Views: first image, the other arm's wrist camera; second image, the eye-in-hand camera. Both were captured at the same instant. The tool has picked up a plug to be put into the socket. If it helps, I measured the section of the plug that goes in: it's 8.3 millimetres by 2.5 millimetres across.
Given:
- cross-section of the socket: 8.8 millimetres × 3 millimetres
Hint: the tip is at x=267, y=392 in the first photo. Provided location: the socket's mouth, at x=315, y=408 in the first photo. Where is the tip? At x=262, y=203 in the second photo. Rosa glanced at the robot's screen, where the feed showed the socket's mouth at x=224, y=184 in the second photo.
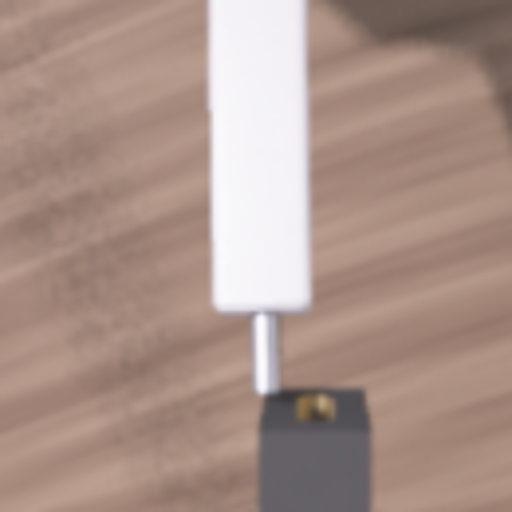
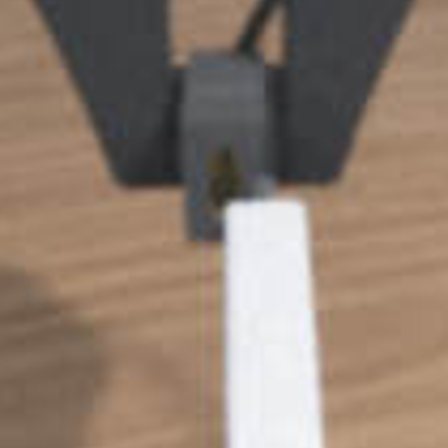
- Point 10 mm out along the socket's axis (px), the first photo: x=315, y=293
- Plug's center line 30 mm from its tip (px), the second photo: x=271, y=414
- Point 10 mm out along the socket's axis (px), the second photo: x=222, y=229
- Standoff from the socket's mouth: 1 mm
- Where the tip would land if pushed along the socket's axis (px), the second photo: x=262, y=199
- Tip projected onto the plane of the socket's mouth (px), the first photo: x=267, y=403
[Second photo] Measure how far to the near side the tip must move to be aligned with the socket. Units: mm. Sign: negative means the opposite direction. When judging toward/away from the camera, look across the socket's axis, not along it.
+2
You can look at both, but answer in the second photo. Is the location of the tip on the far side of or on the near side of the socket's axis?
Far side
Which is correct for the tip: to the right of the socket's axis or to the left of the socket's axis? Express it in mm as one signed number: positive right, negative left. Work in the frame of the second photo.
+4
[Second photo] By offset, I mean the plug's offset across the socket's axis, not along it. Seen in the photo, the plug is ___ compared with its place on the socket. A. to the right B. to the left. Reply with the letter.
A
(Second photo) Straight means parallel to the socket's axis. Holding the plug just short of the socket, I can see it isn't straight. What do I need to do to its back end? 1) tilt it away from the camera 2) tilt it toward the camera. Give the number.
2
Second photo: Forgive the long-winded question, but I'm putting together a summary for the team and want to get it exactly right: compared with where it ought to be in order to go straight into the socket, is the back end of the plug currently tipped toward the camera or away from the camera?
Away
